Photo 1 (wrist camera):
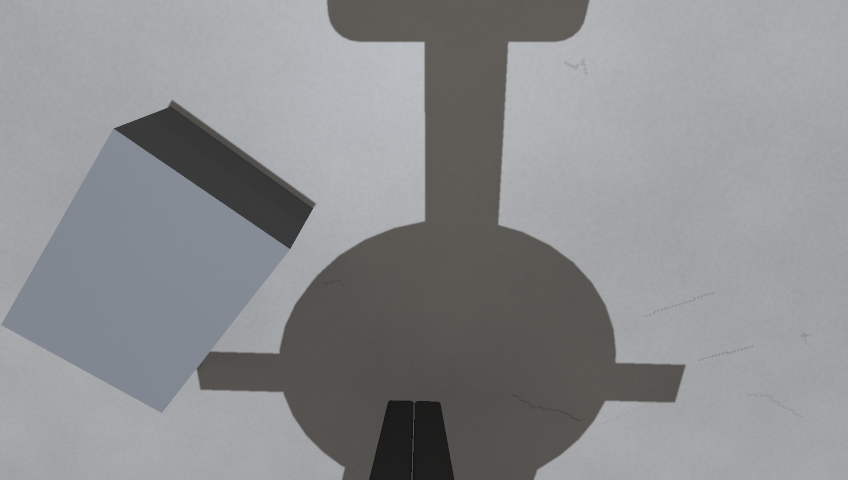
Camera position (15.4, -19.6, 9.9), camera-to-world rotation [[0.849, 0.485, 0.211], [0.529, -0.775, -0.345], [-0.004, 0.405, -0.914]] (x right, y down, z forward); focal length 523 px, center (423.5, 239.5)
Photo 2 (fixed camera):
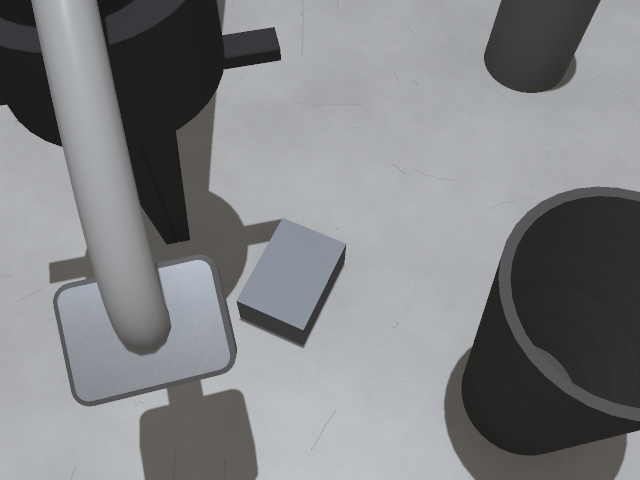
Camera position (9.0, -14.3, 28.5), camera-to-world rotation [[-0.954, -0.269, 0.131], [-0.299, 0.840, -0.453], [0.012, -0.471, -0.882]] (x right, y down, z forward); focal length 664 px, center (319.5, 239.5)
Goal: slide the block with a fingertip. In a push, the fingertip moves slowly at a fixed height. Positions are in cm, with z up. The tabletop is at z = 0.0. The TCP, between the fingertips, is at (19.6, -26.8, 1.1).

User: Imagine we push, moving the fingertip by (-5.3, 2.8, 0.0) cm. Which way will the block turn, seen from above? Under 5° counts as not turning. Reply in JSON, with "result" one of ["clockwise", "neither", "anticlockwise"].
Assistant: {"result": "anticlockwise"}
